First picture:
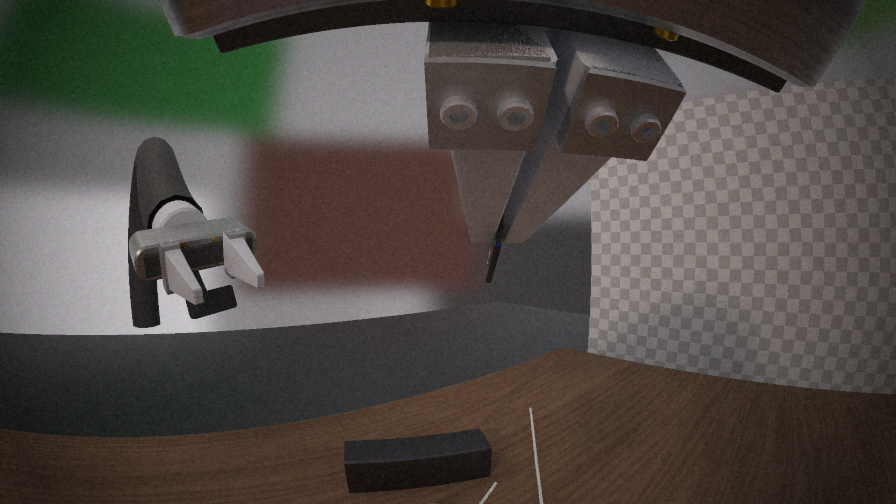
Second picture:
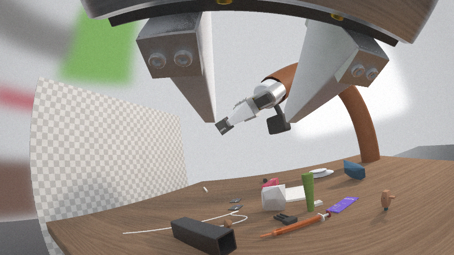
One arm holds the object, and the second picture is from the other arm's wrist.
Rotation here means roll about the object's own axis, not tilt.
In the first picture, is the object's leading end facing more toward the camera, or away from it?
away

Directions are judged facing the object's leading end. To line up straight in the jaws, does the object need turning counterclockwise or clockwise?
clockwise

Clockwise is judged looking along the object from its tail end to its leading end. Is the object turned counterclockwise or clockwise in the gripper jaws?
clockwise
